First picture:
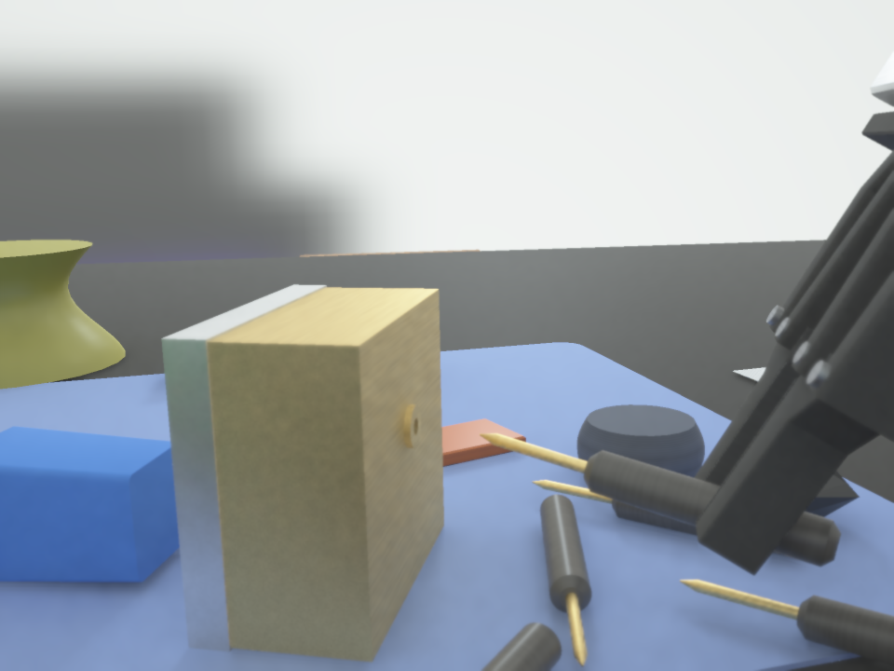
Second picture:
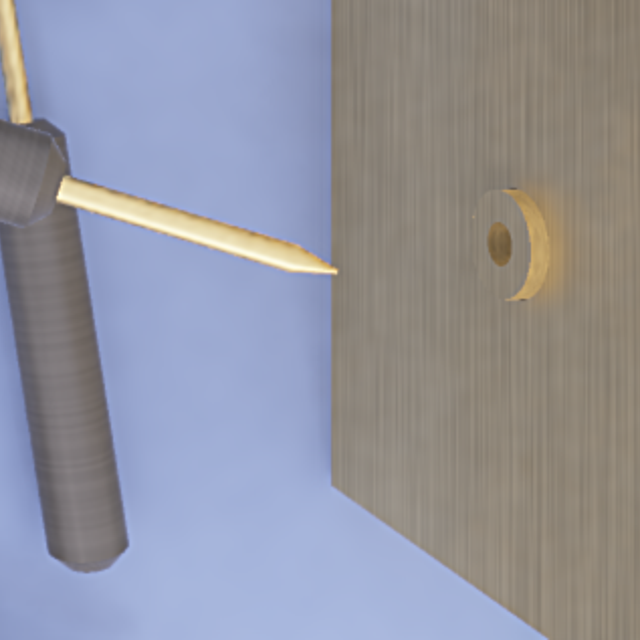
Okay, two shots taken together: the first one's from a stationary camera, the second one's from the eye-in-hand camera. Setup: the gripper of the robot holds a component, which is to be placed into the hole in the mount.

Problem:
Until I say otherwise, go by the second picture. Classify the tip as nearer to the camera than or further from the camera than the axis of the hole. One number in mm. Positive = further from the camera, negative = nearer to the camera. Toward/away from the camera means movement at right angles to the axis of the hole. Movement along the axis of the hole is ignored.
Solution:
3
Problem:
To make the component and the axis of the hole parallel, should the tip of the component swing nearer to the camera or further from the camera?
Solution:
Further
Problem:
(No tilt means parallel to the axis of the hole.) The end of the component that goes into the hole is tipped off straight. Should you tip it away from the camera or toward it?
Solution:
away
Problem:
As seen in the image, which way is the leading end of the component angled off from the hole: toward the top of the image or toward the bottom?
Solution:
bottom
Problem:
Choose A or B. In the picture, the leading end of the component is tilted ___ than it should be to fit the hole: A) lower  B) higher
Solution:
A
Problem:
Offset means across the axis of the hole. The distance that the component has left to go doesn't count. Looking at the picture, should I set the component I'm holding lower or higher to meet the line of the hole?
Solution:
higher
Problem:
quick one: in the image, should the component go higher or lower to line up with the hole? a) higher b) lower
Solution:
a
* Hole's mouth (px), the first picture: [416, 426]
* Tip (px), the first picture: [479, 434]
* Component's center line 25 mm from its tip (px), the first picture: [579, 465]
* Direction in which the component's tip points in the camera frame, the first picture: [-0.87, -0.23, 0.44]
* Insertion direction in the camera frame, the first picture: [-0.98, -0.02, 0.21]
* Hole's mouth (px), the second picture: [499, 244]
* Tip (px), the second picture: [336, 271]
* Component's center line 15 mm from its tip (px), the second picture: [180, 224]
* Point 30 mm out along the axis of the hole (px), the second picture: [183, 246]
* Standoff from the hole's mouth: 15 mm
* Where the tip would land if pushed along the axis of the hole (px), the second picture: [487, 270]
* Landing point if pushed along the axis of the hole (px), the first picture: [419, 431]
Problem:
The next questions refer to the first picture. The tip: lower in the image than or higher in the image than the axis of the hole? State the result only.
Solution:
Lower
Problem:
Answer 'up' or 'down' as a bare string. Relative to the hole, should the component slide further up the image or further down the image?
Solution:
up
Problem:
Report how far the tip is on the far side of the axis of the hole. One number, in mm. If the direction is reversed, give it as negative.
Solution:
3
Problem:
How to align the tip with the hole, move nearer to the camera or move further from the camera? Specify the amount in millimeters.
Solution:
3 mm nearer
